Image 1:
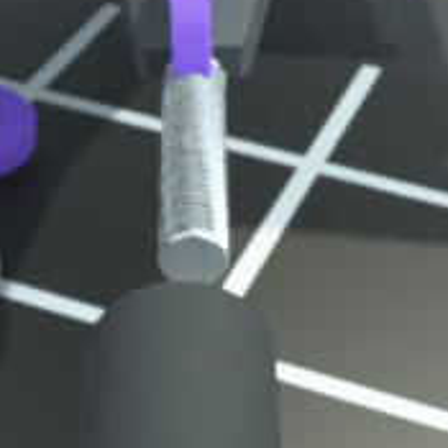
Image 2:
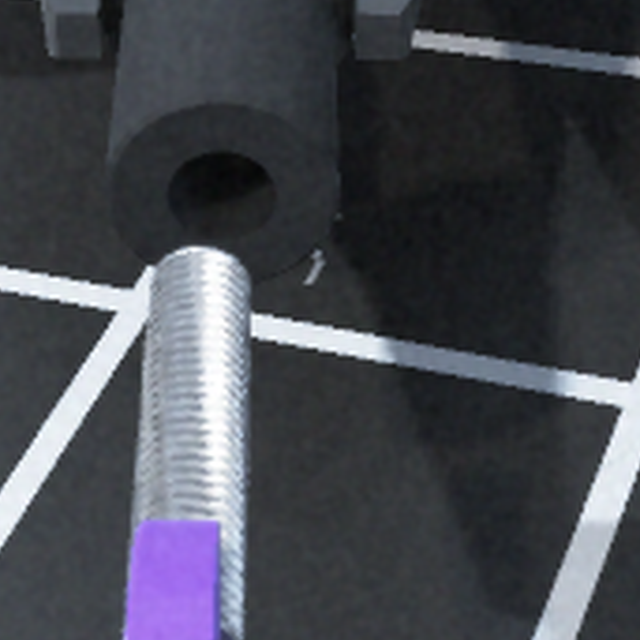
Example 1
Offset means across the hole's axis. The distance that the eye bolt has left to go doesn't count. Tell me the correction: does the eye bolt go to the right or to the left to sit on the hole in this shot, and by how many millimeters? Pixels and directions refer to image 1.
To the left, 1 millimeter

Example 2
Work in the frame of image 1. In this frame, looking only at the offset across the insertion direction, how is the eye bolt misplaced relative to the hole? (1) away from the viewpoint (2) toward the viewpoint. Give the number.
2

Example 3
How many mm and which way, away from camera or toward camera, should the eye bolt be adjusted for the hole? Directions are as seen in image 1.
1 mm away from the camera.

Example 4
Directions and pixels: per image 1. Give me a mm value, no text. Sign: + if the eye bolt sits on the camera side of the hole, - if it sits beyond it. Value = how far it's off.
1
